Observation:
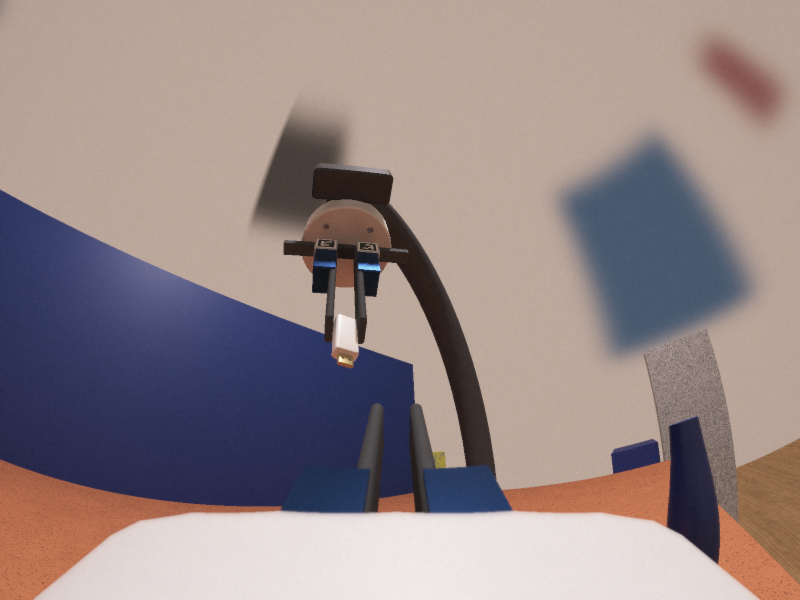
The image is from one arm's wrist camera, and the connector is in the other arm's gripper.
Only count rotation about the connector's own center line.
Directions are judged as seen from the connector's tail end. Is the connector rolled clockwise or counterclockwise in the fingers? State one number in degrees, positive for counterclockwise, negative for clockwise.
17.7
